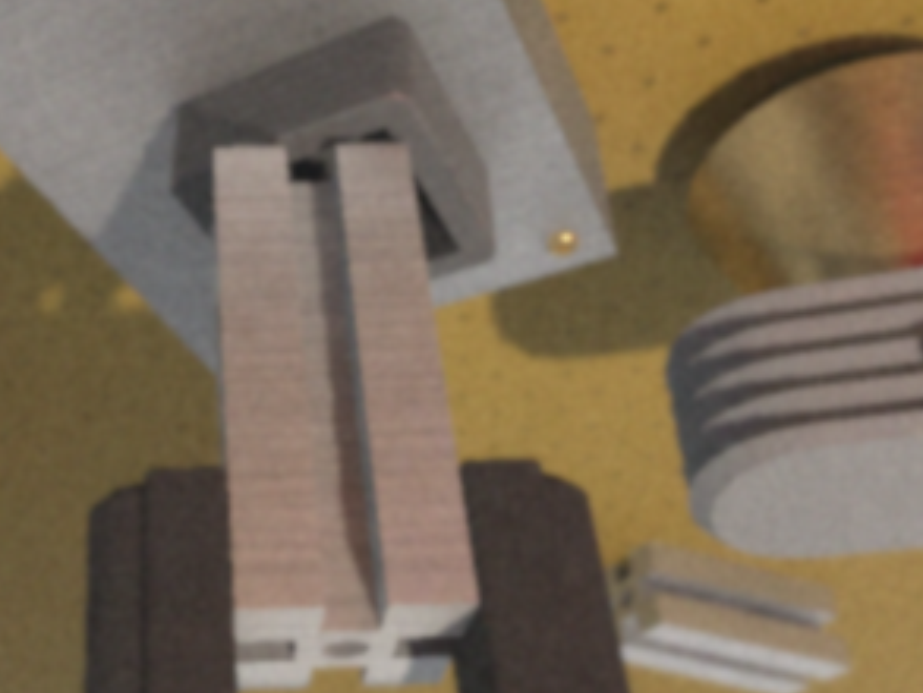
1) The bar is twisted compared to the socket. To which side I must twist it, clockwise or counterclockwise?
Counterclockwise

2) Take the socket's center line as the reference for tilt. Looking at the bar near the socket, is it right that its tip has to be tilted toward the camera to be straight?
No

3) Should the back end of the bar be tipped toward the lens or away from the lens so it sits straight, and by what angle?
Toward the lens, 3°

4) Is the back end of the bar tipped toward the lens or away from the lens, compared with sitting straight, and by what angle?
Away from the lens, 3°

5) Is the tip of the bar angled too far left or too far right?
Too far left

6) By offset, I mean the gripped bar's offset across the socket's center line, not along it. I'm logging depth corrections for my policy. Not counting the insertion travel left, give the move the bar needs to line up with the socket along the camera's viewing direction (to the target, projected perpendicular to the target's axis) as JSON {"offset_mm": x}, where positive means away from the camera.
{"offset_mm": 4.7}

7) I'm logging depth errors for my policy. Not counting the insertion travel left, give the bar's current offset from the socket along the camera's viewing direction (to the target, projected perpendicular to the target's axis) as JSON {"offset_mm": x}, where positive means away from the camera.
{"offset_mm": -4.7}

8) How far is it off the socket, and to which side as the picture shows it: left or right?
3.6 mm to the left

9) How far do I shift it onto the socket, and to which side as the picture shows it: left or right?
3.6 mm to the right
